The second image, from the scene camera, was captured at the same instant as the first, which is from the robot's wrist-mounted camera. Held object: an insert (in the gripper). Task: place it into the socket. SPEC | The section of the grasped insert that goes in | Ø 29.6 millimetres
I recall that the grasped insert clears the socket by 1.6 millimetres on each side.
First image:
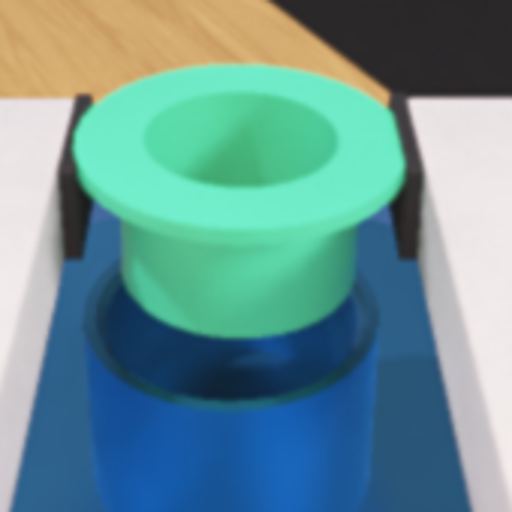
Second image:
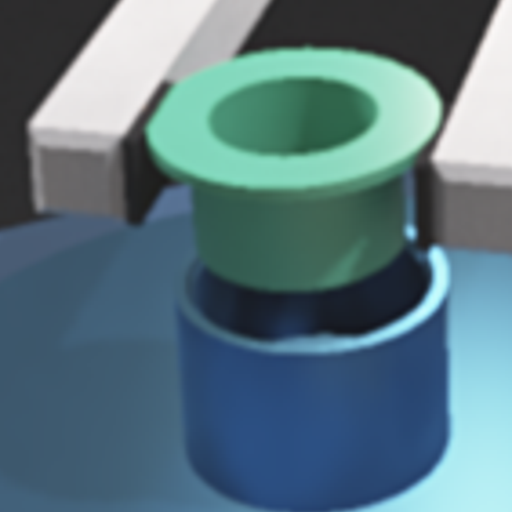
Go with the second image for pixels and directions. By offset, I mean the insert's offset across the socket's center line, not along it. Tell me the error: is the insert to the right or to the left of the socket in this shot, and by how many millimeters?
To the left, 1.0 millimeters
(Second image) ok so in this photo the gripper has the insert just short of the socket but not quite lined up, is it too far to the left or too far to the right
too far to the left
